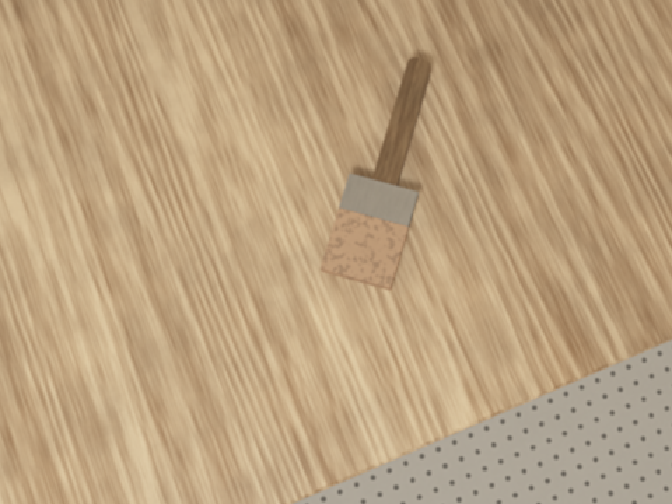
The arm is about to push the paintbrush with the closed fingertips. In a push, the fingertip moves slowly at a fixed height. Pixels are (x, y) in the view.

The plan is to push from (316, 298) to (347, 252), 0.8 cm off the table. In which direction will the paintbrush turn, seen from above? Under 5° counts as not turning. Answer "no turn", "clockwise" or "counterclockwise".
no turn
